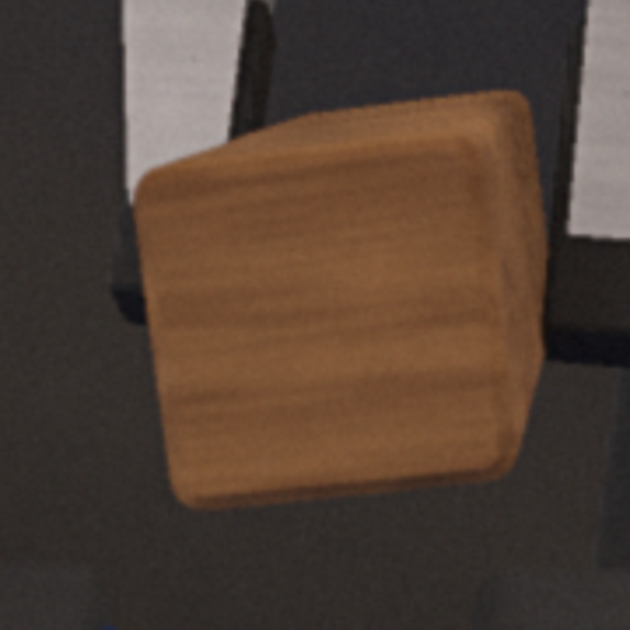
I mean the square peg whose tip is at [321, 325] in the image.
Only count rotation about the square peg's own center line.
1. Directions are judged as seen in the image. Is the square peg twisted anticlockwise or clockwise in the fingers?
anticlockwise
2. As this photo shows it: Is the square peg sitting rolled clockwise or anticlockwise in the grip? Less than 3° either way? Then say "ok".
anticlockwise
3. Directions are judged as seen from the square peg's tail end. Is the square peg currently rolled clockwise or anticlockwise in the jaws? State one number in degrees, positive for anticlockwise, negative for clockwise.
-12
